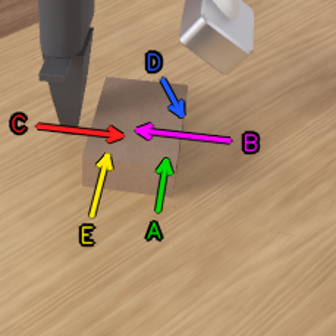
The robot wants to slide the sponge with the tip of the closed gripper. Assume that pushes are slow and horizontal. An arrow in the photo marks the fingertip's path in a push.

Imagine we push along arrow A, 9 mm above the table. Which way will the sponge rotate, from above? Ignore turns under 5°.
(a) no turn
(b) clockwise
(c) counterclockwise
c
